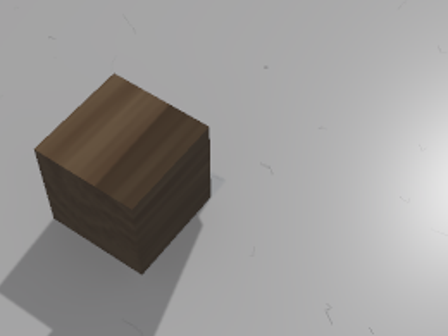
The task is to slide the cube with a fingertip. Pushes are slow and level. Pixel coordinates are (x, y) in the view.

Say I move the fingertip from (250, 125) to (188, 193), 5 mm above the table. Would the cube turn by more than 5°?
Yes
